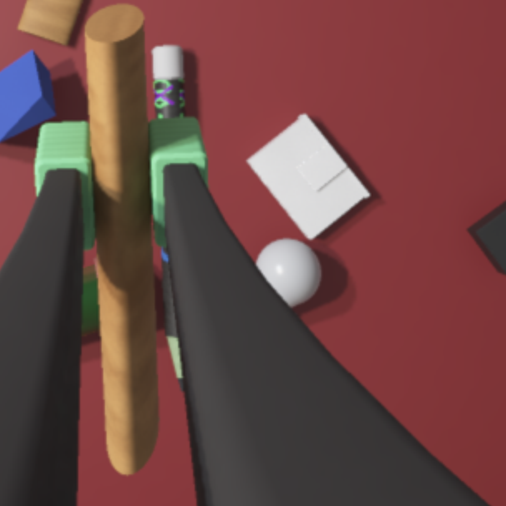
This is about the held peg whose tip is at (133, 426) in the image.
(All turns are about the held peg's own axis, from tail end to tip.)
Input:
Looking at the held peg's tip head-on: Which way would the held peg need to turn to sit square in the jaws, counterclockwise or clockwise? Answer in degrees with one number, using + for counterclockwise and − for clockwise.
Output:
-6
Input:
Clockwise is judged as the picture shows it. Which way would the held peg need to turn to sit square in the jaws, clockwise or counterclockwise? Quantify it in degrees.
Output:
6 degrees counterclockwise
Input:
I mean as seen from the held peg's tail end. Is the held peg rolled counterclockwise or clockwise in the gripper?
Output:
clockwise
